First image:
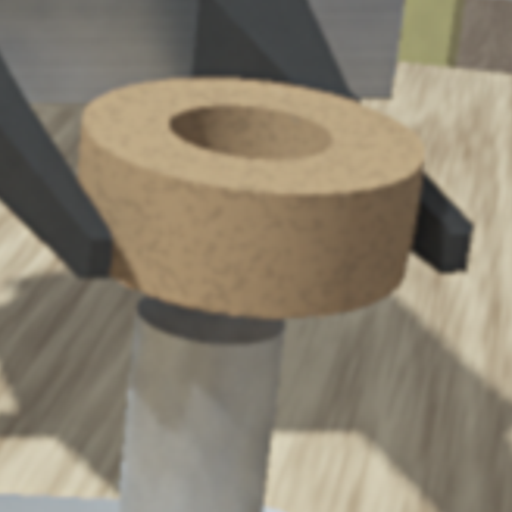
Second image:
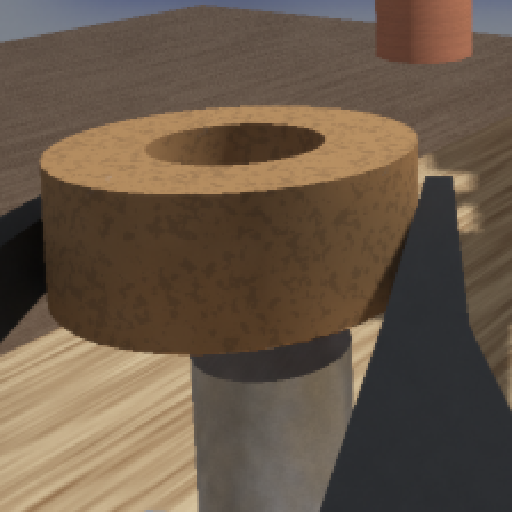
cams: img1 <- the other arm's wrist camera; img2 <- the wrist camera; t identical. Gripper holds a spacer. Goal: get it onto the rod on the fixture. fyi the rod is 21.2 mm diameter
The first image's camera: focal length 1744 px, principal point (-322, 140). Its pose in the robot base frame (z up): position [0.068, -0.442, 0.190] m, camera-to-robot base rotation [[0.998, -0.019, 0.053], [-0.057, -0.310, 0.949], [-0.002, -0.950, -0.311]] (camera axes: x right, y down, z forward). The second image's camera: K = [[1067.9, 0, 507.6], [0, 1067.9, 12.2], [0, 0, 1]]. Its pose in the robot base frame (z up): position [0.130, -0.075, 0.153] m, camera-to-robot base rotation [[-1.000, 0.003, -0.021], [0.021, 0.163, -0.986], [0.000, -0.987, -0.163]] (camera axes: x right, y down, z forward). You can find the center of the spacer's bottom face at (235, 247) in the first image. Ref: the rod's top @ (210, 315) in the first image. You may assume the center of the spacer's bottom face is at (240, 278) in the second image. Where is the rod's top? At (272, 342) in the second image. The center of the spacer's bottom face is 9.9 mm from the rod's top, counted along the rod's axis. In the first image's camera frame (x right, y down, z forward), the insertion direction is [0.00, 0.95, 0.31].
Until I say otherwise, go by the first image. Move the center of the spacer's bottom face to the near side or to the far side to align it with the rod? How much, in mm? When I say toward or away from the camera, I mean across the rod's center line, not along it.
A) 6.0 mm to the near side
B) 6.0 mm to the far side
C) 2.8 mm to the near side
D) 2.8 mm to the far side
C
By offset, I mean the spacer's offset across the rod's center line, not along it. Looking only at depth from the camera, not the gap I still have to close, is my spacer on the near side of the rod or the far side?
It's on the far side.
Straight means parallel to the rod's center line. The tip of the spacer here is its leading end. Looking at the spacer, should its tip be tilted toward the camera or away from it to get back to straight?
toward
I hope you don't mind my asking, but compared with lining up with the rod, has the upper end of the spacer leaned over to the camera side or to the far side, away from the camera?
Camera side
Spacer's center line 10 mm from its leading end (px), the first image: (243, 184)
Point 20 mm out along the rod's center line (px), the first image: (223, 187)
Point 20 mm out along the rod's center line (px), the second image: (266, 200)
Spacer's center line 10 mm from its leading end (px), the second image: (238, 204)
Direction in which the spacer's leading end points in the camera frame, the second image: [0.00, 0.99, 0.12]
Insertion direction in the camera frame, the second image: [0.00, 0.99, 0.16]
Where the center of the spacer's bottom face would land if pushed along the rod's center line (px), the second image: (244, 349)
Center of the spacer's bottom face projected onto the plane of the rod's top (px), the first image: (228, 309)
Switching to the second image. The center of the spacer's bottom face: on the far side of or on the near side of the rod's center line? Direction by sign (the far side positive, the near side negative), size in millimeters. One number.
-0.9
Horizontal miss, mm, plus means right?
-3.7 mm
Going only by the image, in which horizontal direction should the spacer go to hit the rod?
Rightward
